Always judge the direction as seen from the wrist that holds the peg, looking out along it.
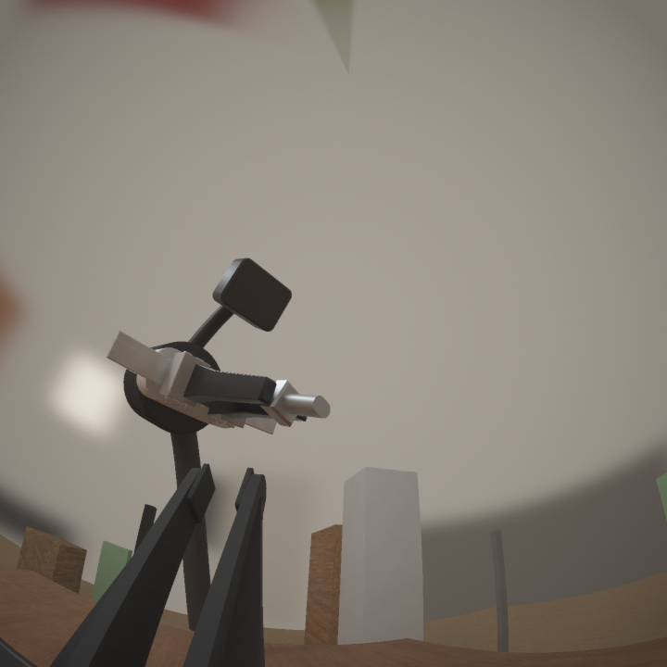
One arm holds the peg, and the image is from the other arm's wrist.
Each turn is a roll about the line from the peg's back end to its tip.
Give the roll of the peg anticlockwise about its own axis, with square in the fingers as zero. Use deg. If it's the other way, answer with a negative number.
+18
